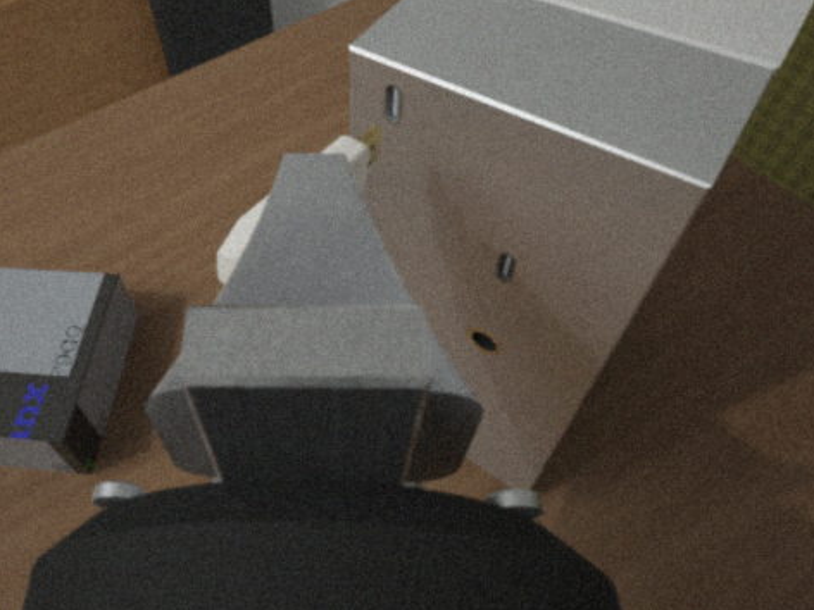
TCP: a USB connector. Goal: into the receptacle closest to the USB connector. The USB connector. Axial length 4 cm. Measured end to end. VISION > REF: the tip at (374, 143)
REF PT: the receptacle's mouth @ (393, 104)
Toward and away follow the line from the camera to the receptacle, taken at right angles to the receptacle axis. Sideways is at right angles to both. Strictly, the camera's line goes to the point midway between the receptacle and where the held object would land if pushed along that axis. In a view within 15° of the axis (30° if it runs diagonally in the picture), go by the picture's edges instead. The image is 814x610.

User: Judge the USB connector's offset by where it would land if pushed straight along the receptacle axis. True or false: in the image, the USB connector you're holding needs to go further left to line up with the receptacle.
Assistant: True
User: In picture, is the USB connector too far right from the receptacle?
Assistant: Yes
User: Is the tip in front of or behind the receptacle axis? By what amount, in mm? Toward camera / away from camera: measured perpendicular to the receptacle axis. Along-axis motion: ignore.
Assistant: in front, 2.9 mm
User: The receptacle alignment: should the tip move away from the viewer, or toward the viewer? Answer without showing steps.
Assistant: away
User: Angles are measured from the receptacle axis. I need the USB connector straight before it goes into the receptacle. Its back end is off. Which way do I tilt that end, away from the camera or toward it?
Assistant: Away from the camera.
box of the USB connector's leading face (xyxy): [367, 124, 383, 162]
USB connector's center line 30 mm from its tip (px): (270, 234)
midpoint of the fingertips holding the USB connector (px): (315, 192)
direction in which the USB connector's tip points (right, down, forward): [0.63, -0.52, 0.58]
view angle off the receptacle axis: 49 deg
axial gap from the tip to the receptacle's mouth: 12.0 mm
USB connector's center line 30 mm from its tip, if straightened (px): (270, 253)
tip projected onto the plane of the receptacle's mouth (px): (410, 107)
